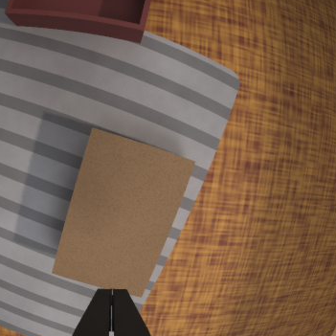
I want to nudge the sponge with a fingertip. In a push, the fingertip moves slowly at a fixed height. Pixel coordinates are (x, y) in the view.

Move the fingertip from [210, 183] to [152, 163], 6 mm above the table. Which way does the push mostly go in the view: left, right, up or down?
left

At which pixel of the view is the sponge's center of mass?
[119, 215]

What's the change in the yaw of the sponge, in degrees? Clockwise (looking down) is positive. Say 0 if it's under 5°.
-23
